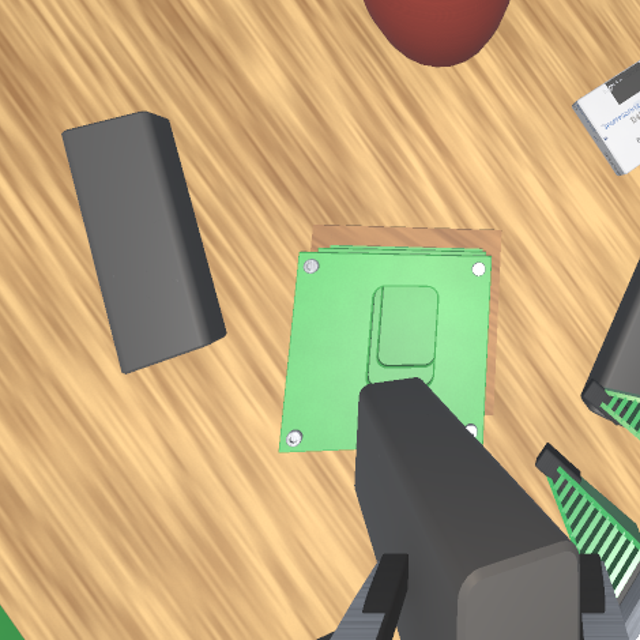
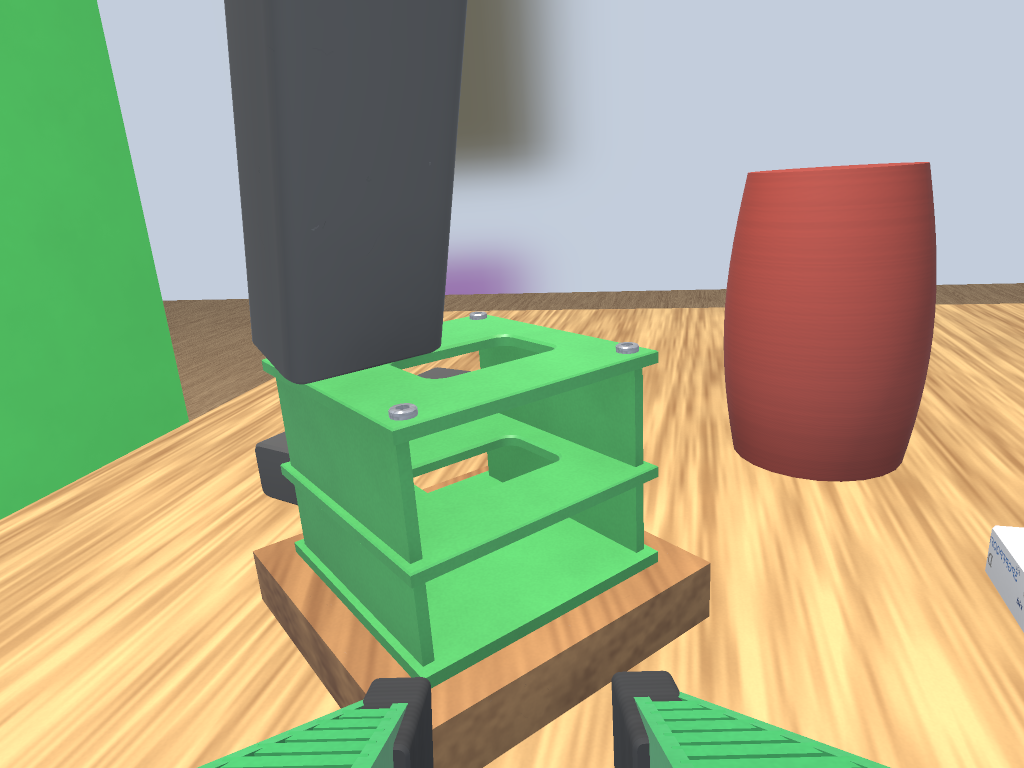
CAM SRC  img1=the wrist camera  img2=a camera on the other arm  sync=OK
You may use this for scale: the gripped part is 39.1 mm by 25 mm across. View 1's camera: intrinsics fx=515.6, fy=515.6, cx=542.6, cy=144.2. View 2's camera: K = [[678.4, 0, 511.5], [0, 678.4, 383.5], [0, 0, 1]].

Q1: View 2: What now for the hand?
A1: Tilt the gripped part's back end 8° left and 15° away from the camera, pivoting on its leading end. Shift the gripped part 3.04 cm right and 1.43 cm away from the camera. Then push it straight in.
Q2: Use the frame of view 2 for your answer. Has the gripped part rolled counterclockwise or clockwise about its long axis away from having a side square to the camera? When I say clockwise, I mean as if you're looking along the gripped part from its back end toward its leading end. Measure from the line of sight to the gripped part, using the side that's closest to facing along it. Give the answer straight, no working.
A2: Counterclockwise
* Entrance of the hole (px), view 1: (403, 336)
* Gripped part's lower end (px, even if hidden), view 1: (390, 433)
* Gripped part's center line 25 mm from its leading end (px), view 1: (405, 459)
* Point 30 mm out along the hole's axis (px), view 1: (396, 355)
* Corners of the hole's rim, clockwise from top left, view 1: (374, 286), (438, 287), (431, 387), (366, 388)
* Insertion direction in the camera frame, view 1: [-0.18, 0.14, 0.97]
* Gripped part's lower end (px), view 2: (349, 346)
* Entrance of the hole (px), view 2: (473, 354)
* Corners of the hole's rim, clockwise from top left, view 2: (384, 361), (504, 333), (561, 346), (434, 380)
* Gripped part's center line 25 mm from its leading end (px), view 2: (349, 245)
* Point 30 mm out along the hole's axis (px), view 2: (463, 239)
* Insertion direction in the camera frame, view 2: [0.06, 0.95, 0.30]
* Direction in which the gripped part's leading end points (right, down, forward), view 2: [-0.12, 0.85, 0.51]
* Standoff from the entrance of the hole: 0.87 cm
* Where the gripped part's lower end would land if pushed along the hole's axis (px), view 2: (354, 381)
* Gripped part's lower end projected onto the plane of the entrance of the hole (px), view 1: (392, 424)
